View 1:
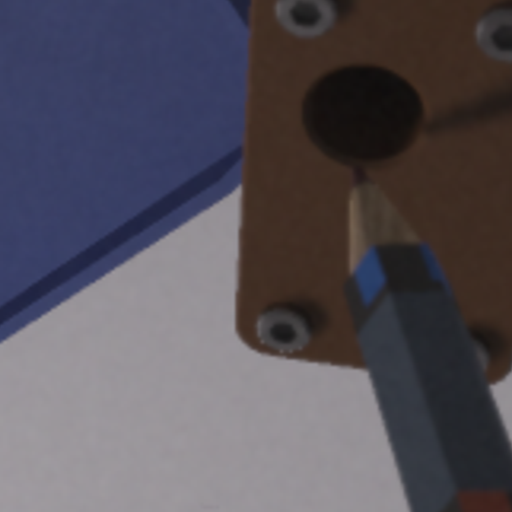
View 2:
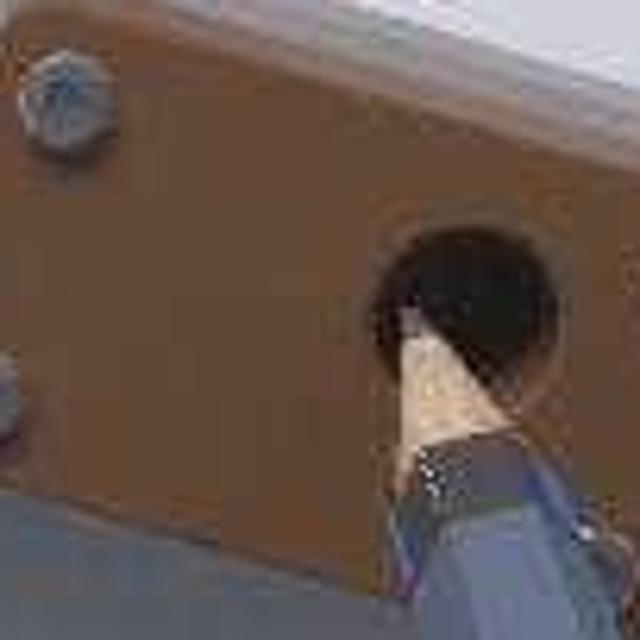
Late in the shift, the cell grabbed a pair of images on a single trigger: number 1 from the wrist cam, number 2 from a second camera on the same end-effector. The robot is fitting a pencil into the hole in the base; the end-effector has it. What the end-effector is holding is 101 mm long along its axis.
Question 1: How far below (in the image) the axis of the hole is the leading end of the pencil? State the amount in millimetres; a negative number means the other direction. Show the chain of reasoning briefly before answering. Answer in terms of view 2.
Leading end at (410, 314), hole at (467, 326)
Gap along the axis ≈ 3.2 mm
Pushed straight in, it lands at (406, 306)
Its miss has a component of 19.9 px up in the image
Scale that way ≈ 16.42 px/mm
Offset = 19.9 / 16.42 = 1.2 mm
Answer: -1.2
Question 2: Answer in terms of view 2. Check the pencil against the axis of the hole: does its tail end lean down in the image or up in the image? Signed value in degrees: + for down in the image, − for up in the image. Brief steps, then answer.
Leading end at (410, 314)
30 mm back along its center line: (499, 574)
If it were straight, that would be at (457, 400)
The difference has a component of 179.3 px down in the image
At about 18.88 px/mm, that's 179.3 / 18.88 = 9.5 mm
Its tail end leans asin(9.5 / 30) = 18° that way, so its leading end points up in the image
Answer: 18
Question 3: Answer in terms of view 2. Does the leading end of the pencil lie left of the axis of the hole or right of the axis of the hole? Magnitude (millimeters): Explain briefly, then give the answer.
Leading end at (410, 314), hole at (467, 326)
Gap along the axis ≈ 3.2 mm
Pushed straight in, it lands at (406, 306)
Its miss has a component of 62.4 px left
Scale that way ≈ 16.6 px/mm
Offset = 62.4 / 16.6 = 3.8 mm
Answer: 3.8 mm left
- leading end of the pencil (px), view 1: (356, 169)
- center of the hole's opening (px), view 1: (365, 117)
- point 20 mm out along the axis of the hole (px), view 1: (334, 245)
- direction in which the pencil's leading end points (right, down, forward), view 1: [-0.04, -0.55, 0.84]
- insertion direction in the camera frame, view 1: [0.24, -0.67, 0.70]
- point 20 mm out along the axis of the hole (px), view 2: (502, 382)
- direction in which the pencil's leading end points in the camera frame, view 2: [-0.04, -0.55, 0.84]
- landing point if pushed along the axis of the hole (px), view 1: (361, 150)
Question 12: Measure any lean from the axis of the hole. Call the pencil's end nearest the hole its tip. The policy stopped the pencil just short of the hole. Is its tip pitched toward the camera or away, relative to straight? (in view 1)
Its tip is pitched away from the camera.
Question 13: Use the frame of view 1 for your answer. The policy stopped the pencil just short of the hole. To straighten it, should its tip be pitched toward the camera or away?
Its tip should be pitched toward the camera.
